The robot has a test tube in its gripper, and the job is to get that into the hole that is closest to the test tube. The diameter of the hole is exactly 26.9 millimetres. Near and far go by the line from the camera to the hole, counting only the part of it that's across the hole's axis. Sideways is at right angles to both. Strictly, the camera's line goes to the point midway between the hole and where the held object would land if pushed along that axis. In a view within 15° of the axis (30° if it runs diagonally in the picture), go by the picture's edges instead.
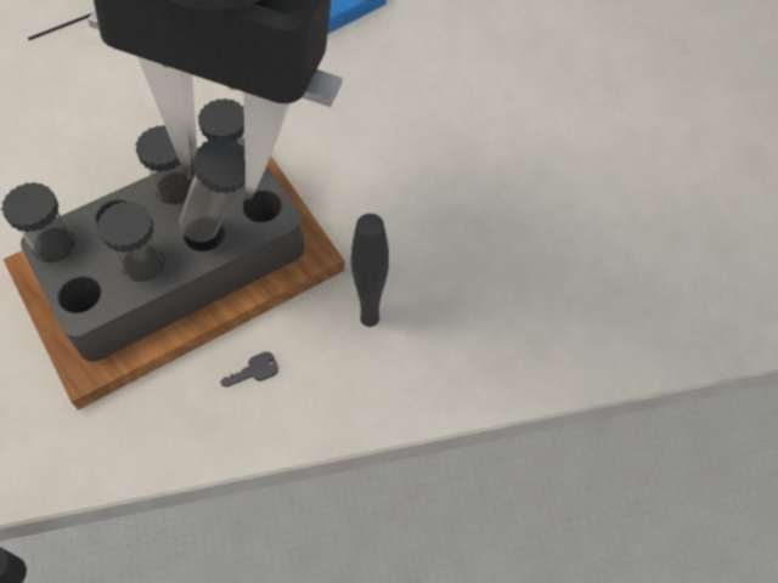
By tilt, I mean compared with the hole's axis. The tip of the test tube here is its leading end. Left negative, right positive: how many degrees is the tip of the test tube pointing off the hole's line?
-16°
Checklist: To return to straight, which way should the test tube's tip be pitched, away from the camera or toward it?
The tip should be pitched 14° toward the camera.
